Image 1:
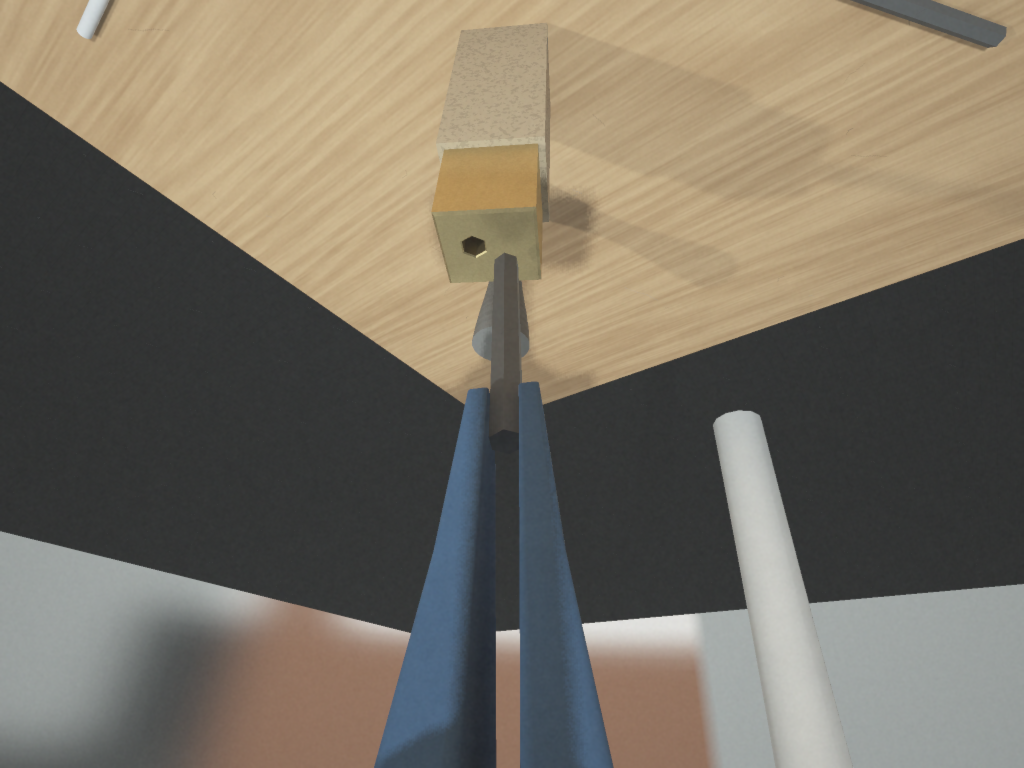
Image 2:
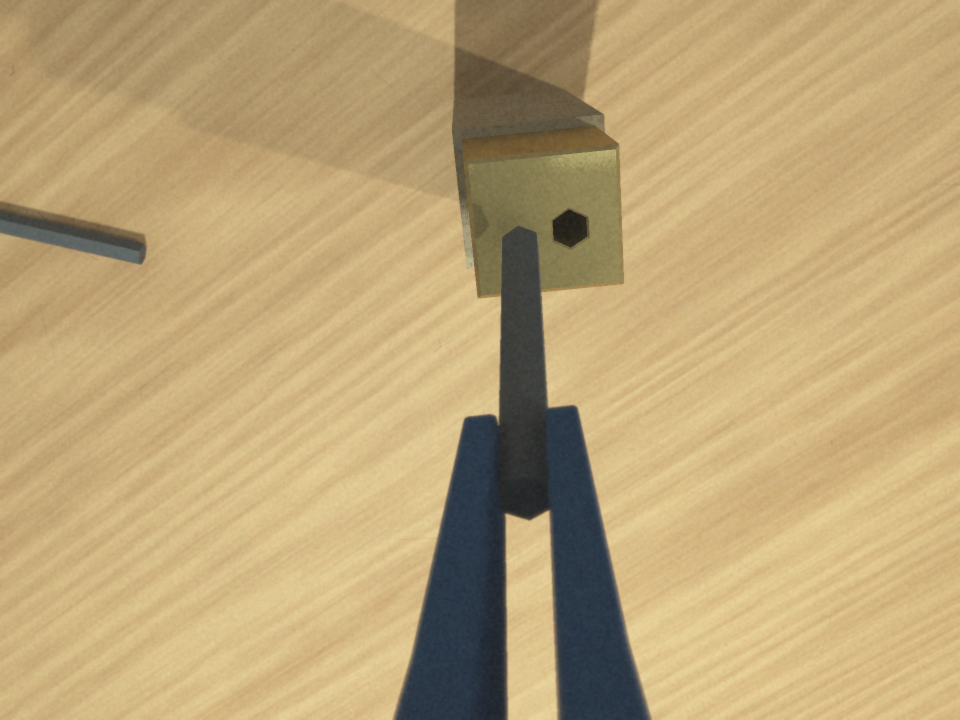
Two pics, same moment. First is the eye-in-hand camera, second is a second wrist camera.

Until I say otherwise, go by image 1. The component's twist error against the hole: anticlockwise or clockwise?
The twist error is anticlockwise.
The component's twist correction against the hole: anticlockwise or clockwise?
The twist correction is clockwise.
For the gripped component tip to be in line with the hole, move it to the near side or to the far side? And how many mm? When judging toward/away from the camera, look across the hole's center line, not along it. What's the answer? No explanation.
far side, 2.4 mm
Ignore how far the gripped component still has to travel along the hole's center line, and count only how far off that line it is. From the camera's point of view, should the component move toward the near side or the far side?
Toward the far side.
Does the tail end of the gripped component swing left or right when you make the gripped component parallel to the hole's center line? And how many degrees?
left, 2°
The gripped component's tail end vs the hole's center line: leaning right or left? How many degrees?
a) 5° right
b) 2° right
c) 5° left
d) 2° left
b
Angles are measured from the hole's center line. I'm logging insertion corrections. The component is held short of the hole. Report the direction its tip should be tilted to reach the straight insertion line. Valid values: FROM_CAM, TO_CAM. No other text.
TO_CAM
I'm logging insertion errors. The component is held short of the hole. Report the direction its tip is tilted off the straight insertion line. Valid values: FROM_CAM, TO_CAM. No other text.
FROM_CAM
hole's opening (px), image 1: [473, 247]
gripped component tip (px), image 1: [506, 263]
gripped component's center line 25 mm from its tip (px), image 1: [506, 304]
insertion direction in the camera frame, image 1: [0.05, -0.82, 0.57]
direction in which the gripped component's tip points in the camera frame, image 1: [-0.01, -0.68, 0.74]
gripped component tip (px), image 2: [520, 243]
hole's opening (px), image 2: [570, 229]
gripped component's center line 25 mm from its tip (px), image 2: [521, 300]
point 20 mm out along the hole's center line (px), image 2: [581, 250]
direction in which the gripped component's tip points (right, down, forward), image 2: [0.03, -0.57, 0.82]
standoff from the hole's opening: 9.3 mm
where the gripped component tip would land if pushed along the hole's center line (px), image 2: [518, 233]
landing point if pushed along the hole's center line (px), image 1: [507, 245]
